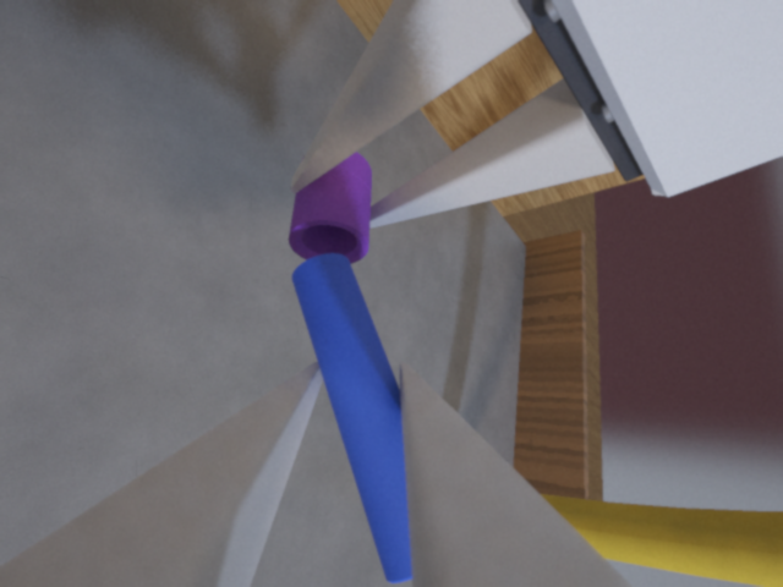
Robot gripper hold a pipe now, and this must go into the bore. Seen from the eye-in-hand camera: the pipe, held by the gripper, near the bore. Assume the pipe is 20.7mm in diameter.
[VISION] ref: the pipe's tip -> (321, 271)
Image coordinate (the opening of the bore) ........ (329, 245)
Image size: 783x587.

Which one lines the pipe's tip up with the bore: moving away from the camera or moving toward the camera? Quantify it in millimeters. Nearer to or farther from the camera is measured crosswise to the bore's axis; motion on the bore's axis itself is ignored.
6 mm away
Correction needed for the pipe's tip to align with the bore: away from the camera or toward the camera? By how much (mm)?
6 mm away
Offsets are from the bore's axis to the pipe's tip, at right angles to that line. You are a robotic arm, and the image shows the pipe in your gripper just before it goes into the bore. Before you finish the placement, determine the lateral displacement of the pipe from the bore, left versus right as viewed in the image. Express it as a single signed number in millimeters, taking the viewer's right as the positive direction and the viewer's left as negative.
-2 mm
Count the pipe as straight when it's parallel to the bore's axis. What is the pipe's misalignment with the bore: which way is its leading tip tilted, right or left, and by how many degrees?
Left, 21.8 degrees
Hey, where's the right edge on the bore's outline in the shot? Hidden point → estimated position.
(356, 248)
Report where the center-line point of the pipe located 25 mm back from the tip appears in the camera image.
(343, 335)
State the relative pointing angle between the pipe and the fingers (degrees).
56.9
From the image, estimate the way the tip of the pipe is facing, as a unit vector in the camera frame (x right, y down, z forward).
[-0.36, -0.84, 0.40]
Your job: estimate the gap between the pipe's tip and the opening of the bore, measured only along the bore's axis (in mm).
15
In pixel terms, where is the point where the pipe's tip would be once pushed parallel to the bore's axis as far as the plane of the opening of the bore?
(325, 236)
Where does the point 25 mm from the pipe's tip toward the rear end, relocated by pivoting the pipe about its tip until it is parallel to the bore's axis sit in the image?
(313, 339)
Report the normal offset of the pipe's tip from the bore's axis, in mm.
6
